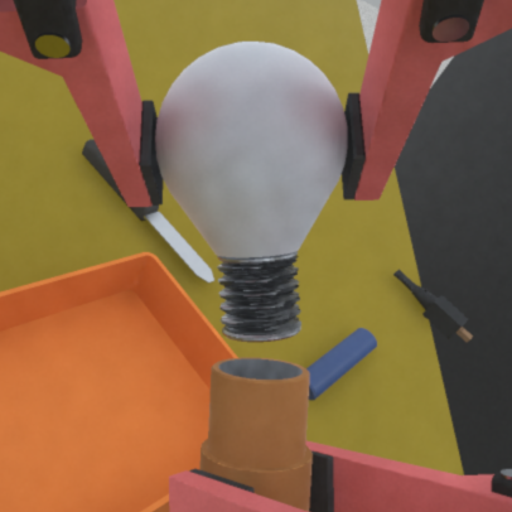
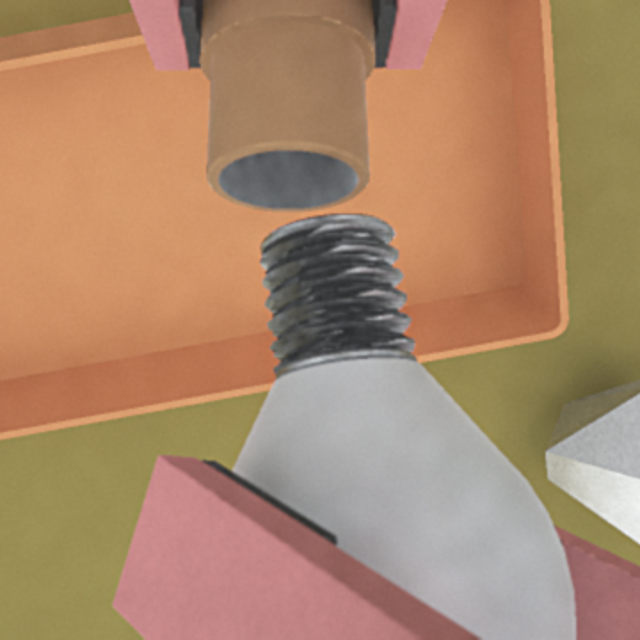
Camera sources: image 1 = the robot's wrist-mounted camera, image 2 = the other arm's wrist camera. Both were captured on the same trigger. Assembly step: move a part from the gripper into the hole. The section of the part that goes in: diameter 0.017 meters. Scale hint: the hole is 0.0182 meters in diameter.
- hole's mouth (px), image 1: (260, 368)
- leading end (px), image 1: (261, 331)
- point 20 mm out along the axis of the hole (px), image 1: (265, 277)
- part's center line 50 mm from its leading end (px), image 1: (247, 85)
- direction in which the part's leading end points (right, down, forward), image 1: [0.06, 0.99, 0.14]
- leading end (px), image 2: (325, 237)
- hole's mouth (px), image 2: (287, 181)
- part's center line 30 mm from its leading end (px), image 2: (365, 498)
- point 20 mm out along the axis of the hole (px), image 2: (288, 331)
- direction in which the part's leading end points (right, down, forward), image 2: [-0.09, -0.89, 0.45]
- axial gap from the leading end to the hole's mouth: 0.0092 m
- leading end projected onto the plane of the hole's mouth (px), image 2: (323, 169)
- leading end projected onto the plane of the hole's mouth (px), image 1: (259, 375)
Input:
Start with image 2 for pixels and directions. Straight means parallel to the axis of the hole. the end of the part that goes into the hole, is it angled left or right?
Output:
left
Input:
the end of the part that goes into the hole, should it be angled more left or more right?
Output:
right
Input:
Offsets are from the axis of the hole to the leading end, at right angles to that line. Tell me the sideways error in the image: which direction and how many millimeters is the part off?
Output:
Right, 4.7 mm
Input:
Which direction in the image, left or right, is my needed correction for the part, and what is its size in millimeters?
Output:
Left, 4.7 mm
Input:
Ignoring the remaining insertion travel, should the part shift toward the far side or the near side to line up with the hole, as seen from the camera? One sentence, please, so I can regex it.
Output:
It should shift toward the far side.
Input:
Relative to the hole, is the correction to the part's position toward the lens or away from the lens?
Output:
Away from the lens
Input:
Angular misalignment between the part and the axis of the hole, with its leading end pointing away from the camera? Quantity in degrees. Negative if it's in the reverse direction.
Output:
-1.9
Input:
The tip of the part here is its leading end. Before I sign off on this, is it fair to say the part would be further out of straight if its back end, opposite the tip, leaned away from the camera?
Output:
Yes
